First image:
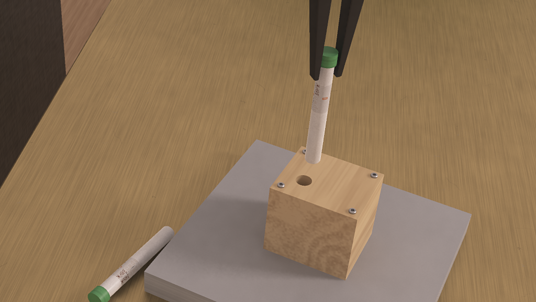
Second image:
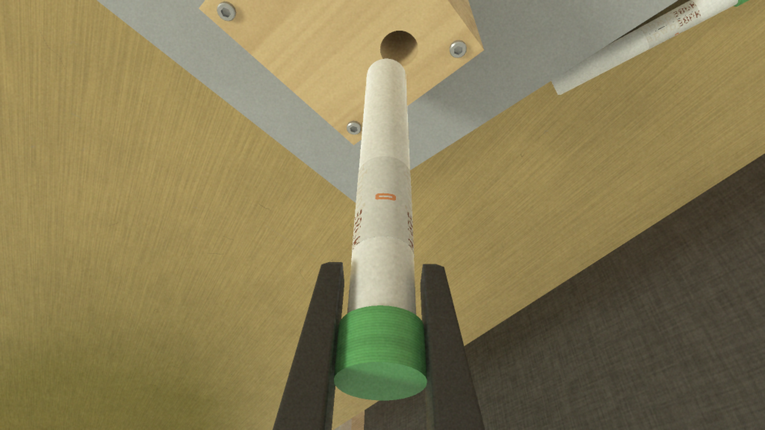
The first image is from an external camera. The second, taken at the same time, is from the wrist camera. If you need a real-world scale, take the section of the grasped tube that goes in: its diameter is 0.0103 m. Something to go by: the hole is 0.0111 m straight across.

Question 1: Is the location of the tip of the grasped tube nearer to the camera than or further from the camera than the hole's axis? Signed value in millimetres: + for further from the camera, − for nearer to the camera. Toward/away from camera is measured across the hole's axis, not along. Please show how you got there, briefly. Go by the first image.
The first image: leading end at (312, 159), hole at (303, 180)
The second image: leading end at (386, 75), hole at (399, 49)
Let g be the gap along the axis, d the offset away from the first image's camera, and s the offset to the right in the first image
s ≈ 3.7 mm
In the first image it looks 14.2 mm out along the axis: 0.78 g + 0.63 d = 14.2
In the second image it looks -3.5 mm across the axis (right is positive): -0.55 d - 0.83 s = -3.5
Solving: g = 17.6 mm, d = 0.8 mm
Answer: 0.8
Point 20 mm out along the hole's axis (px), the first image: (307, 156)
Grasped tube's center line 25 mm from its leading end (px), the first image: (316, 128)
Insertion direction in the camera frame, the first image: [-0.08, 0.79, 0.60]
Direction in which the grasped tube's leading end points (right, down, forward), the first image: [-0.08, 0.79, 0.60]
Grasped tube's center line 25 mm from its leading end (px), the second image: (385, 131)
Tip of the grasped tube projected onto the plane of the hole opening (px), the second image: (387, 45)
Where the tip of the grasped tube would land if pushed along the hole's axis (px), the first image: (309, 180)
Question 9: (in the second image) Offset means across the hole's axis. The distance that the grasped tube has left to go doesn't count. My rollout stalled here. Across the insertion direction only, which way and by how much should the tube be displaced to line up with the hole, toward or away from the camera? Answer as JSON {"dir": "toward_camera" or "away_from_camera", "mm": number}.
{"dir": "away_from_camera", "mm": 1.3}
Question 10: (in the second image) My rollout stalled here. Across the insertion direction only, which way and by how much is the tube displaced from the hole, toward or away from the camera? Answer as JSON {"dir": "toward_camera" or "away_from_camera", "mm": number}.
{"dir": "toward_camera", "mm": 1.3}
